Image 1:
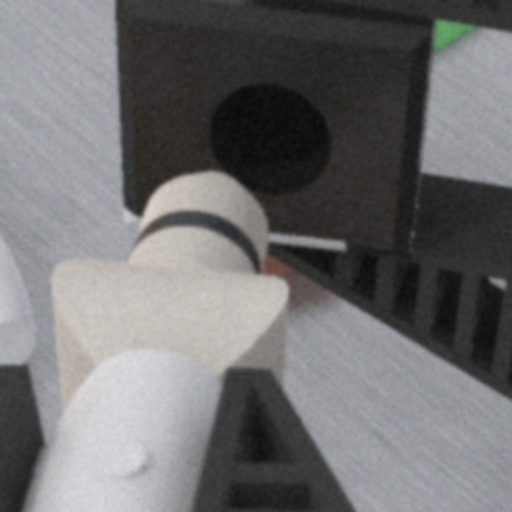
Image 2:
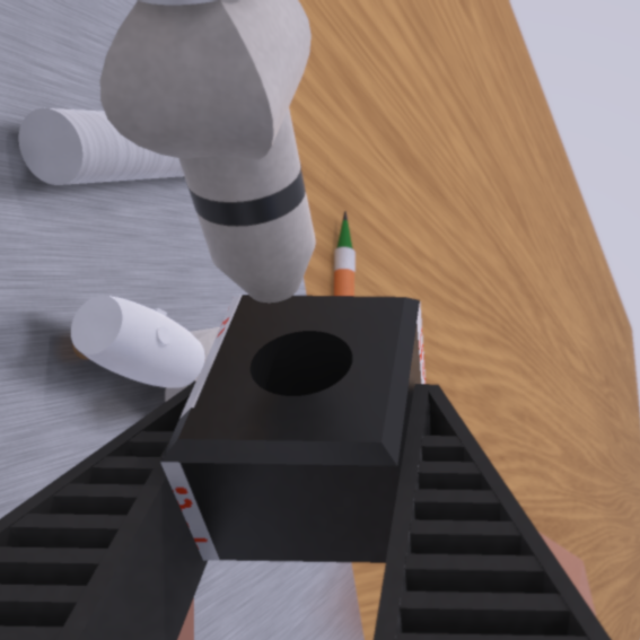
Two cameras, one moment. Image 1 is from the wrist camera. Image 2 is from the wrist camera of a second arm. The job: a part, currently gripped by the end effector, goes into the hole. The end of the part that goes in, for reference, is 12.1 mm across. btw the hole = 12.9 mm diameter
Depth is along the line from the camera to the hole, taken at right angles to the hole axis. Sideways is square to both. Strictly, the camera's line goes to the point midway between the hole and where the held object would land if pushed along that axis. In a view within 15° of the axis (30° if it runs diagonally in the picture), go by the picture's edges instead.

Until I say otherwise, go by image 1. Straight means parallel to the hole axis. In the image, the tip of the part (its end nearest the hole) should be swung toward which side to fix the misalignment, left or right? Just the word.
right

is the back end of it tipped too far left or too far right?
right

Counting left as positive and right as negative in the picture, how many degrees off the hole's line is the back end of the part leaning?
-3.0°

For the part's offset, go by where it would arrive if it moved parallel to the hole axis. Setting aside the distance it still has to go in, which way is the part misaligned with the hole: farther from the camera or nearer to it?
Farther

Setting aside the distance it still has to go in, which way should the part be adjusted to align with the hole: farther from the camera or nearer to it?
Nearer

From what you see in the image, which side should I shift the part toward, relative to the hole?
The right

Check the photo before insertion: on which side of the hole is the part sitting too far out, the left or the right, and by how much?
The left, 3 mm

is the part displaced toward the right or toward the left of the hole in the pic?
toward the left
